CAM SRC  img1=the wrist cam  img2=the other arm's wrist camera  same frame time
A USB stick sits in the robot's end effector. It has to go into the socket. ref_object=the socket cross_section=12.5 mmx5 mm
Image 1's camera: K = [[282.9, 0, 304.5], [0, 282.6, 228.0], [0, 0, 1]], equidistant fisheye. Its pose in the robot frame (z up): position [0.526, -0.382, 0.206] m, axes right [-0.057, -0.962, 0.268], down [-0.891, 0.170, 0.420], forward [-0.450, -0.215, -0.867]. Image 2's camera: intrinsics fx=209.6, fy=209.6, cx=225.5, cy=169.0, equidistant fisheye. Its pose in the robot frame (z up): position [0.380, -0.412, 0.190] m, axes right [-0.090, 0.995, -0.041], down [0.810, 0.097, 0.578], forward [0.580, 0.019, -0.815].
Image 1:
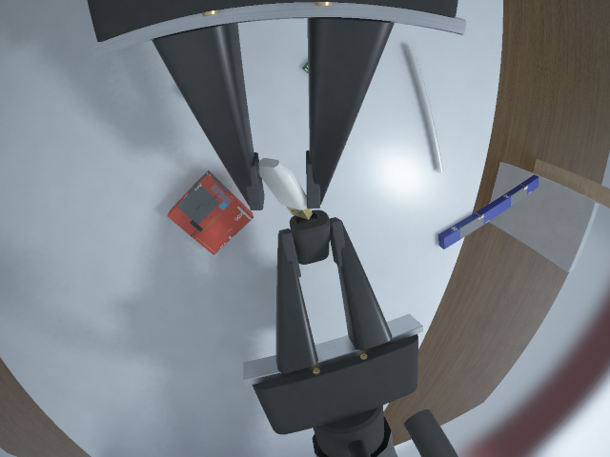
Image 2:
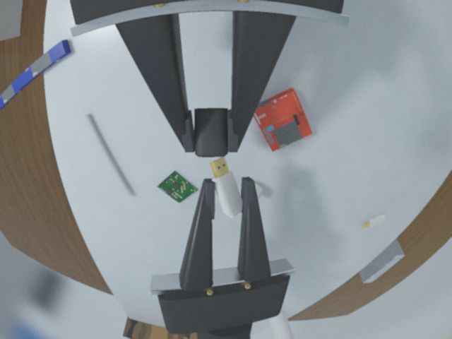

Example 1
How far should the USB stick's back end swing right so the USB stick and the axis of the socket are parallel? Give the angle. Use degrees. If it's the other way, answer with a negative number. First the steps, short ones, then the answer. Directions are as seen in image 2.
Tip at [216, 159]
30 mm back along its center line: [230, 197]
If it were straight, that would be at [217, 198]
The difference has a component of 12.6 px right
At about 1.34 px/mm, that's 12.6 / 1.34 = 9.4 mm
Its back end leans asin(9.4 / 30) = 18° that way, so its tip points left
Answer: -18
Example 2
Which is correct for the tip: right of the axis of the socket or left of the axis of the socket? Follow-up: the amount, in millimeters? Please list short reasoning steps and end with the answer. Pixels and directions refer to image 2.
Tip at [216, 159], socket at [213, 155]
Gap along the axis ≈ 3.0 mm
Pushed straight in, it lands at [216, 155]
Its miss has a component of 3.5 px right
Scale that way ≈ 1.41 px/mm
Offset = 3.5 / 1.41 = 2.5 mm
Answer: 2.5 mm right
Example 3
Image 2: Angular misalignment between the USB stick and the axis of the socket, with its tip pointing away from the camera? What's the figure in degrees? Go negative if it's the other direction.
5
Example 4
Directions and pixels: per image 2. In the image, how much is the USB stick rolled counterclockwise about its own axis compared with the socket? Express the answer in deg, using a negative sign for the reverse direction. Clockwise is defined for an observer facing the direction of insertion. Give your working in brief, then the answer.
Across its tip, its midline runs from [210, 161] to [222, 156]
Matched to the socket, that would run from [208, 161] to [224, 156]
So it's rolled about 47° clockwise
Answer: -47
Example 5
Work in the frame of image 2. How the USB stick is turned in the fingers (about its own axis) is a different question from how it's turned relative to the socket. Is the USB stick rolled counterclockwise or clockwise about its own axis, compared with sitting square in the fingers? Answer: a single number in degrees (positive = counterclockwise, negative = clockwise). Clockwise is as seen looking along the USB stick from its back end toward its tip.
-31
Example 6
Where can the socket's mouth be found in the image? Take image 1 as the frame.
[306, 218]
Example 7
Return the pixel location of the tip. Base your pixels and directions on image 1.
[301, 214]
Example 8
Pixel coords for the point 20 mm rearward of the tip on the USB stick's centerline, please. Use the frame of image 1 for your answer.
[288, 193]
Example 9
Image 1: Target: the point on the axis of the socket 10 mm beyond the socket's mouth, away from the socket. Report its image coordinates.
[306, 206]
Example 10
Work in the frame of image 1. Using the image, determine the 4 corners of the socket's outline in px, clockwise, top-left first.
[295, 217], [316, 212], [318, 218], [297, 223]
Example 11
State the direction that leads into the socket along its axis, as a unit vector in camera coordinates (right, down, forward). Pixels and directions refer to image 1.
[0.04, 0.64, 0.77]
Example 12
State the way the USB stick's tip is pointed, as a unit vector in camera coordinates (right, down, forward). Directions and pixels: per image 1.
[0.33, 0.49, 0.81]
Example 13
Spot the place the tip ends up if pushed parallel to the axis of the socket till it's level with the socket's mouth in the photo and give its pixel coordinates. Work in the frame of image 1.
[302, 217]
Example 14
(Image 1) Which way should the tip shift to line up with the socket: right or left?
Right
